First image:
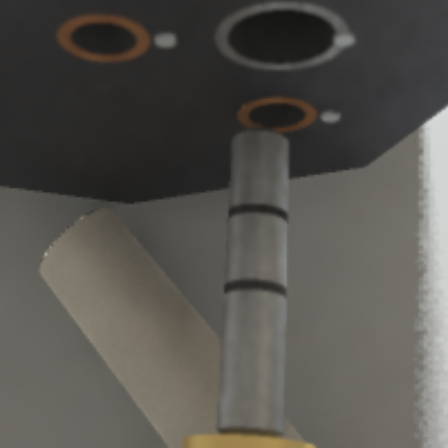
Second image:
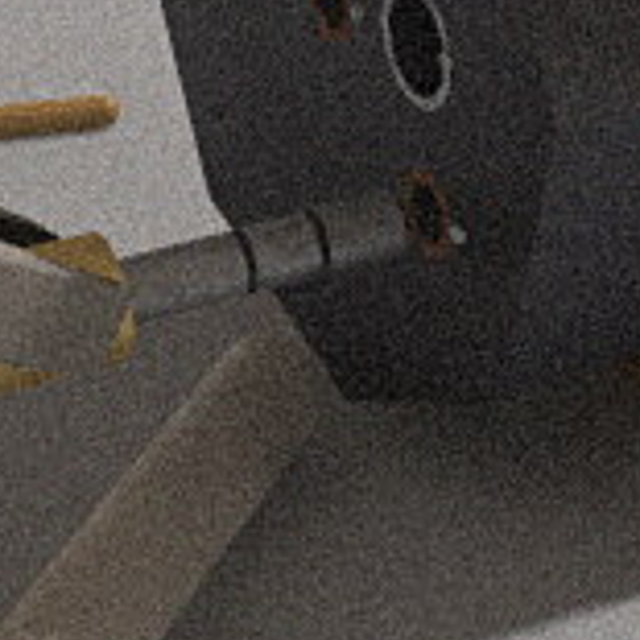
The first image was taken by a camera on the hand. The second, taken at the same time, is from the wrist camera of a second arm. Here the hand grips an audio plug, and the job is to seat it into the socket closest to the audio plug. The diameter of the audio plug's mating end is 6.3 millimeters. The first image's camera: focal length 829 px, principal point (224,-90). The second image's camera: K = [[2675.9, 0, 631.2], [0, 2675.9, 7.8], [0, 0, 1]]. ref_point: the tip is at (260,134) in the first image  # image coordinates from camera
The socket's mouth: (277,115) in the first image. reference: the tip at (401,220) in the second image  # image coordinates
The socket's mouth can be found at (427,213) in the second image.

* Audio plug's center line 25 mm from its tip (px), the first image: (252,382)
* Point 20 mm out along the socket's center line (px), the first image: (284,302)
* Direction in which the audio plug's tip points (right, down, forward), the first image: [0.06, -0.78, 0.62]
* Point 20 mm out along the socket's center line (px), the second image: (241,265)
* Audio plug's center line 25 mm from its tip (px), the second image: (160,283)
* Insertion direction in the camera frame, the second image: [0.83, -0.20, 0.52]
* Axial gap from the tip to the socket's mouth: 2 mm
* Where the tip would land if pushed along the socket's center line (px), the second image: (417,216)
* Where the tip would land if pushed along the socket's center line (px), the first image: (260,118)
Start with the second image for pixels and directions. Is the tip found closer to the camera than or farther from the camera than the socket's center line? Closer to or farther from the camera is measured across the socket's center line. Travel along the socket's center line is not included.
Farther
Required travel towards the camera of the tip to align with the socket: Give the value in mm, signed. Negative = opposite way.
2
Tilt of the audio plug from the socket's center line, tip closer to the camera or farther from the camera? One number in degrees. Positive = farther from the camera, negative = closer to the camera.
-3
